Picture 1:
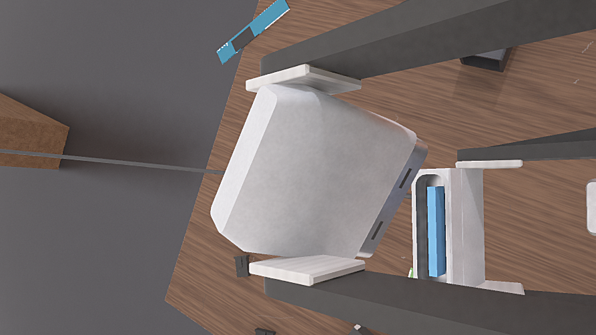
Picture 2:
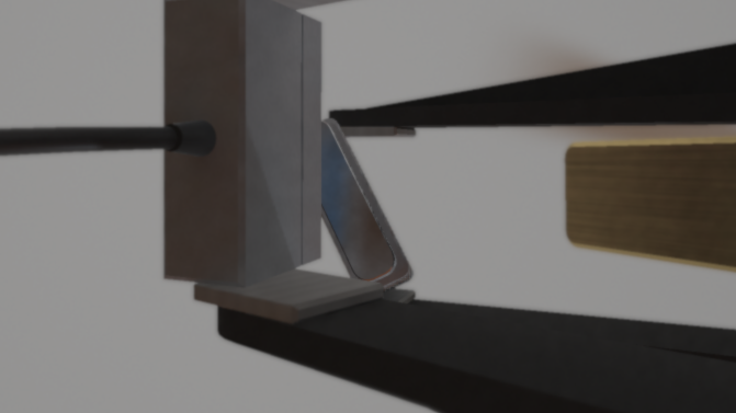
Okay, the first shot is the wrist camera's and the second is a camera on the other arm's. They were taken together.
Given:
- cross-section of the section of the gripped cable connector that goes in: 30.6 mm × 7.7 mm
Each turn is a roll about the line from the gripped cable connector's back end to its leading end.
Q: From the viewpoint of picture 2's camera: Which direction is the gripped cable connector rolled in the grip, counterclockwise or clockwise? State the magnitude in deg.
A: Counterclockwise, 27.5°
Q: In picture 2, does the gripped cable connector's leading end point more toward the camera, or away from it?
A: Toward
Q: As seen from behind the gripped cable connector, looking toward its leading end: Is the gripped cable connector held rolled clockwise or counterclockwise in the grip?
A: Clockwise
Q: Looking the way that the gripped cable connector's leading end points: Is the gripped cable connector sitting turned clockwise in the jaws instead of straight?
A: Yes
